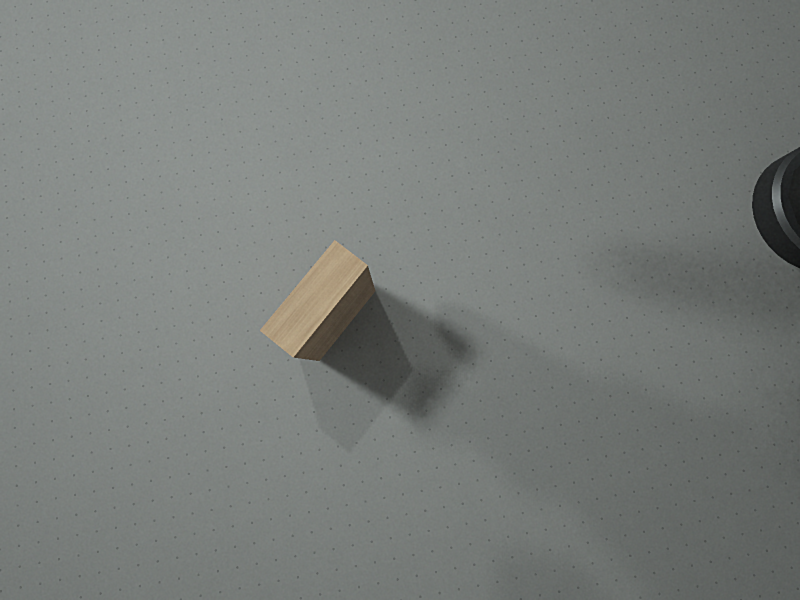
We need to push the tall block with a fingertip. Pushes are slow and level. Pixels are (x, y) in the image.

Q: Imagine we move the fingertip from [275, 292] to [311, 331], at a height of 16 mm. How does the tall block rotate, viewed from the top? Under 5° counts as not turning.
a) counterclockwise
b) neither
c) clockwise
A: a
